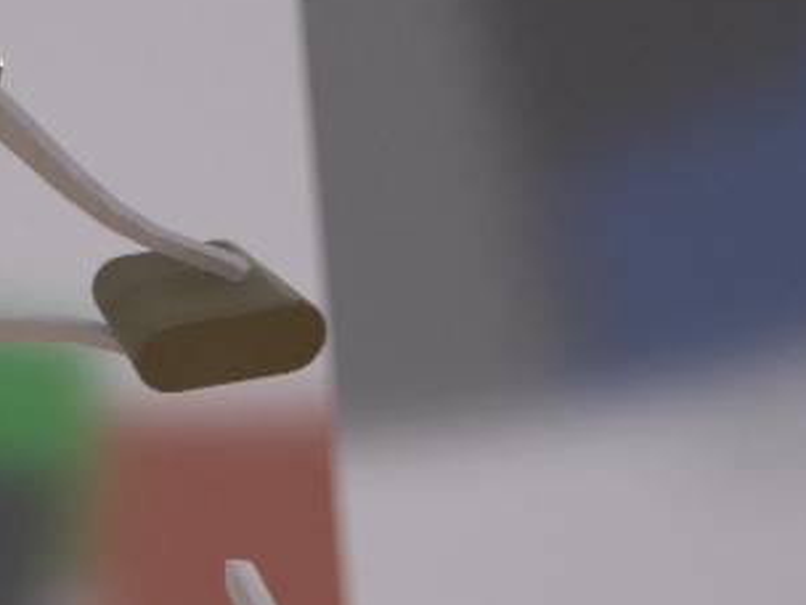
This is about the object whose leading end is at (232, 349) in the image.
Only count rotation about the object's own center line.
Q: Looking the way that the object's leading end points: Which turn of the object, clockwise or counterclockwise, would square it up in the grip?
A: Counterclockwise

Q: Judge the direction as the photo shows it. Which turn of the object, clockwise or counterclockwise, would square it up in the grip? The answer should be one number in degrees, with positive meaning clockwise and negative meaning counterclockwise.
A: +17

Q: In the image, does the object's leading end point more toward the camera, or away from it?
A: Toward

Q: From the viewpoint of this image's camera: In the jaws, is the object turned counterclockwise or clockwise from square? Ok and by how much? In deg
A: 17° counterclockwise

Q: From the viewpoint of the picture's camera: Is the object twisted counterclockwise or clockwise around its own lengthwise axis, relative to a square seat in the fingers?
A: Counterclockwise
